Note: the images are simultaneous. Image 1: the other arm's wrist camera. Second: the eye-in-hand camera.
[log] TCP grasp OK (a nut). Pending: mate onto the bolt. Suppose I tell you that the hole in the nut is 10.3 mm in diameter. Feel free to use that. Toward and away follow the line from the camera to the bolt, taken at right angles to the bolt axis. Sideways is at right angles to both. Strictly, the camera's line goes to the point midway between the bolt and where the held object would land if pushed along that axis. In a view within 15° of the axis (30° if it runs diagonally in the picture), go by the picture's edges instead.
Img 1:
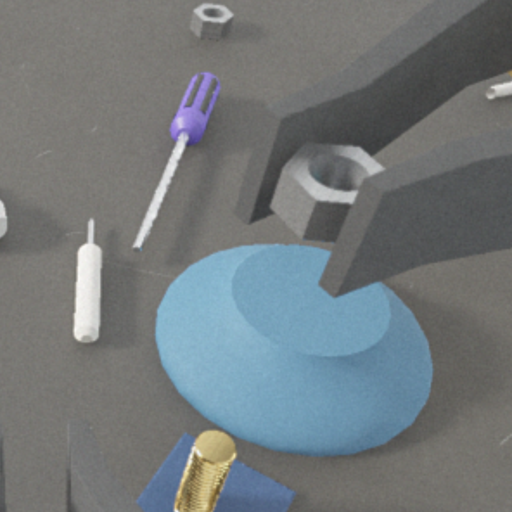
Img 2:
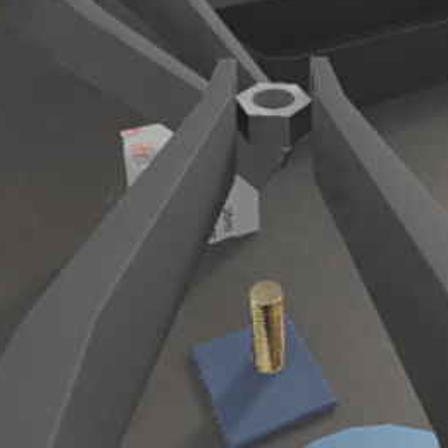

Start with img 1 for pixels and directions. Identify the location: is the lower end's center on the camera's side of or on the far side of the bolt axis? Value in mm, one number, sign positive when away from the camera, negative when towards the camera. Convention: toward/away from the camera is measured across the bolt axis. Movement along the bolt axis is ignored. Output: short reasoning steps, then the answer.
Img 1: lower end at (322, 213), bolt at (216, 446)
Img 2: lower end at (273, 129), bolt at (266, 291)
Let g be the gap along the axis, d the offset away from img 1's camera, and s the offset to the right in img 1
s ≈ 2.9 mm
In img 1 it looks 44.9 mm out along the axis: 0.61 g + 0.79 d - 0.01 s = 44.9
In img 2 it looks 36.3 mm out along the axis: 0.71 g - 0.6 d - 0.37 s = 36.3
Solving: g = 60.9 mm, d = 9.8 mm
Answer: 9.8
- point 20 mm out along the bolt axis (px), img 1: (236, 392)
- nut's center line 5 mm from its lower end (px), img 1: (331, 189)
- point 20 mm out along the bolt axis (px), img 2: (265, 237)
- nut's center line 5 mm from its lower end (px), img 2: (273, 111)
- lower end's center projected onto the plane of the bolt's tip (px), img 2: (276, 318)
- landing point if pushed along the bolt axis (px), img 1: (239, 420)
